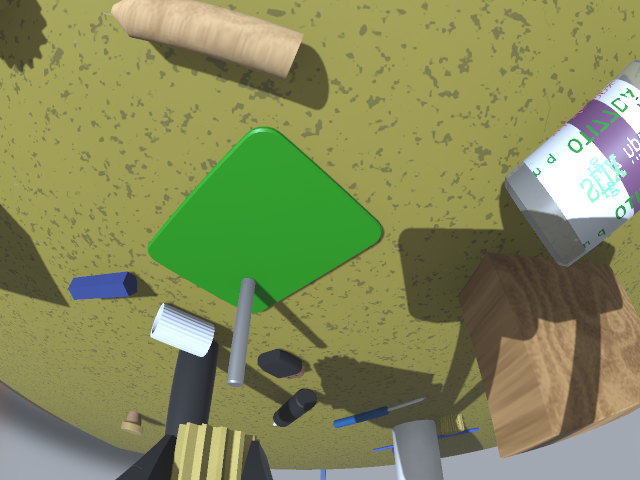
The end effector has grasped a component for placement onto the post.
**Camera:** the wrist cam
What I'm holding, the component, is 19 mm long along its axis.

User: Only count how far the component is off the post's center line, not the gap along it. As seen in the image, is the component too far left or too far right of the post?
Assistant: Too far left

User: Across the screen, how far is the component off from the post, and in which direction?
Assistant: 3.3 mm to the left

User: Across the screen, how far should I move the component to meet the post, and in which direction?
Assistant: 3.3 mm to the right

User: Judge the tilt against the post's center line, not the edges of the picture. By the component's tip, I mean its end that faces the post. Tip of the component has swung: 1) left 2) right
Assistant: 2

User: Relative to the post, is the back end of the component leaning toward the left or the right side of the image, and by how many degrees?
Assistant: Toward the left side, 2 degrees
